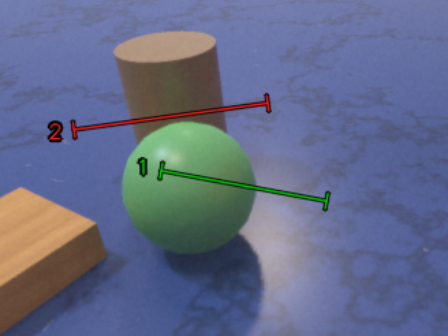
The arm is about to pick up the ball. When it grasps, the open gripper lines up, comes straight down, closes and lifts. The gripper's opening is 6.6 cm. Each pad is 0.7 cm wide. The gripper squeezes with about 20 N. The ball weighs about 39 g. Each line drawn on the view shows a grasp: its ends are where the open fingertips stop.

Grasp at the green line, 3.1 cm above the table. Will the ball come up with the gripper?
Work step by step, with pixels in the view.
Open fingertips: (161, 170) and (326, 201)
Way in: a finger hits the ball at (151, 135).
Answer: No.
